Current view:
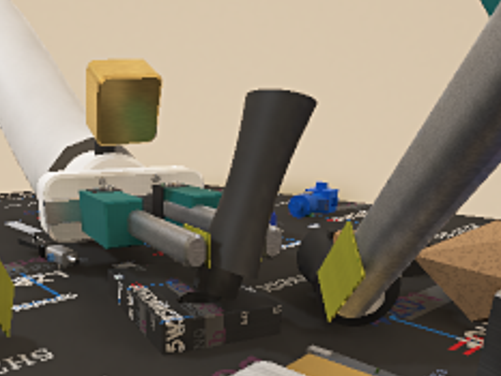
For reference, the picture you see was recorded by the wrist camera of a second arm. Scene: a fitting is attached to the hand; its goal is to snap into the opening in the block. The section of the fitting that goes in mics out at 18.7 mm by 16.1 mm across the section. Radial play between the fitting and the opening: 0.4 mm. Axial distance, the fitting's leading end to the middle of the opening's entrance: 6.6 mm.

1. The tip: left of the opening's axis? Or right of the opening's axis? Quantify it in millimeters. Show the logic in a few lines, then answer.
Tip at [217, 293], opening at [200, 297]
Gap along the axis ≈ 6.6 mm
Pushed straight in, it lands at [216, 308]
Its miss has a component of 16.0 px right
Scale that way ≈ 2.36 px/mm
Offset = 16.0 / 2.36 = 6.8 mm
Final answer: Right, 6.8 mm
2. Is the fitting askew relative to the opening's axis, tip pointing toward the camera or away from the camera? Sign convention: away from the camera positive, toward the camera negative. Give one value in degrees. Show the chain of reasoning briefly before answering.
If it were straight, the fitting would be seen about 71° from end-on
It's seen about 81° from end-on
Its upper end leans 81 - 71 = 10° away from the camera, so its tip points toward the camera
Final answer: -10
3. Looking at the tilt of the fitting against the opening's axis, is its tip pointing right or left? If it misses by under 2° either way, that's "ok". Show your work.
Tip at [217, 293]
50 mm back along its center line: [256, 171]
If it were straight, that would be at [219, 166]
The difference has a component of 38.1 px right
At about 2.67 px/mm, that's 38.1 / 2.67 = 14.3 mm
Its upper end leans asin(14.3 / 50) = 17° that way, so its tip points left
Final answer: Left
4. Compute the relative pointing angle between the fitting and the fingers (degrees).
90°
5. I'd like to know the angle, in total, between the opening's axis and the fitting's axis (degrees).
19°
